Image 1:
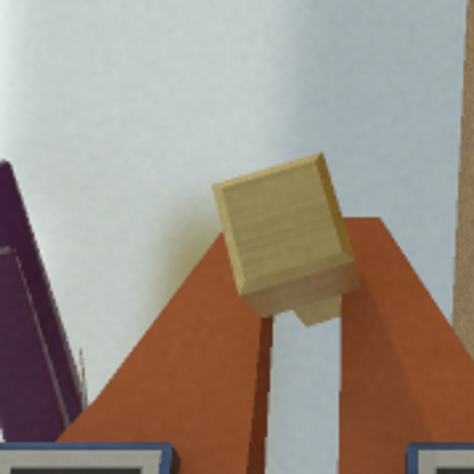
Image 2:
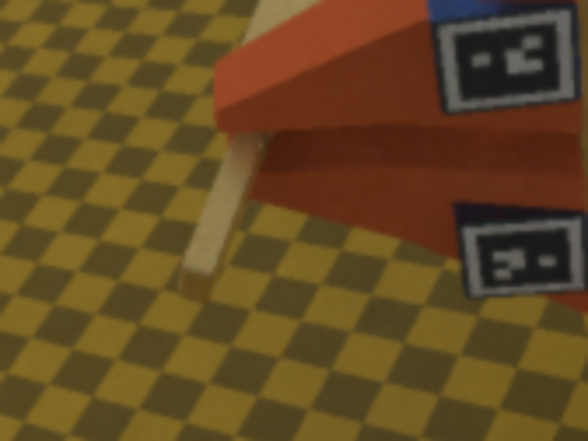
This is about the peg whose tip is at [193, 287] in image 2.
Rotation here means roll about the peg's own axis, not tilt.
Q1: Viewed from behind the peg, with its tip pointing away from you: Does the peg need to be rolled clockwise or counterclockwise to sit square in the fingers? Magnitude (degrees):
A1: clockwise, 17°

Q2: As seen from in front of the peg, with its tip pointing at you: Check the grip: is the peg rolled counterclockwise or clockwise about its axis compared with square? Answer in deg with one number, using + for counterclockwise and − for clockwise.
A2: -17

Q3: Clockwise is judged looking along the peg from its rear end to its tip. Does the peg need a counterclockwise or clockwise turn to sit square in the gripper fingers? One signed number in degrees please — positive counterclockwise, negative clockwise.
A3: -17

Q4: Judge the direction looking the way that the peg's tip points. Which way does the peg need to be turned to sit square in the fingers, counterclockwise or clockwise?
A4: clockwise
